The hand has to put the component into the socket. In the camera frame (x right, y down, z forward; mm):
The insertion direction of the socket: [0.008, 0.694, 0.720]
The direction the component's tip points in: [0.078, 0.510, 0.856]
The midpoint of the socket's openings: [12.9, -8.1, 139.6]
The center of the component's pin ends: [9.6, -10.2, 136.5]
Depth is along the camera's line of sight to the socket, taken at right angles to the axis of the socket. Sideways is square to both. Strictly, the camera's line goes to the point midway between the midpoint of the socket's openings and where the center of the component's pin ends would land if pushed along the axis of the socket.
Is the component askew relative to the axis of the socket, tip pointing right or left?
Right
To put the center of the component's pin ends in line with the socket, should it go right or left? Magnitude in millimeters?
Right, 3.1 mm
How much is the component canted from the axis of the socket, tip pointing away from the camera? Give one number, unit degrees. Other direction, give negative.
+13.5
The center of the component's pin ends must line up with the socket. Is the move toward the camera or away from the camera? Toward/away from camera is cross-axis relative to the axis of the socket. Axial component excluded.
Away
